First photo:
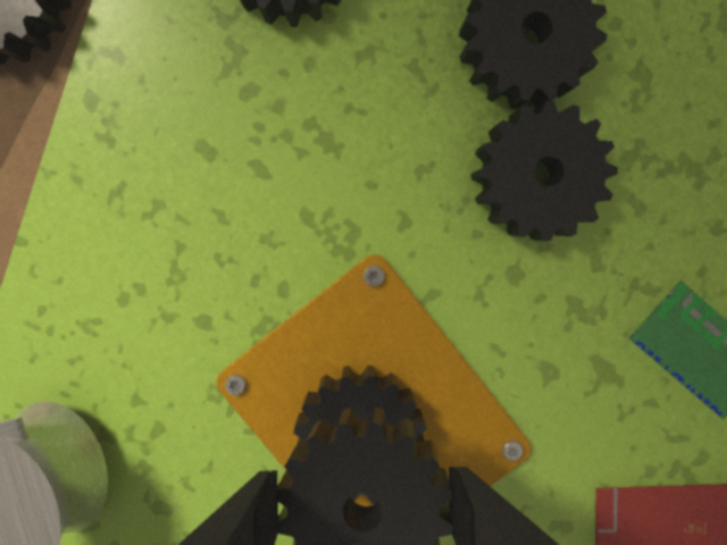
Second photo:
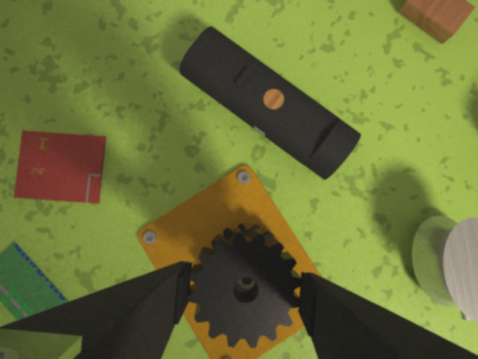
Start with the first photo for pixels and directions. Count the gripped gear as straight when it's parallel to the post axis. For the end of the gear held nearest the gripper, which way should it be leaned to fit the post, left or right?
right
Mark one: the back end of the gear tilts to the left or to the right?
left
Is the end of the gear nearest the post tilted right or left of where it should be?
right
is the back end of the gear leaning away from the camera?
no
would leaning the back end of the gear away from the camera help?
yes
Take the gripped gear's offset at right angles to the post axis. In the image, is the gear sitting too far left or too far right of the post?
Right
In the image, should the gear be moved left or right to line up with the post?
Left
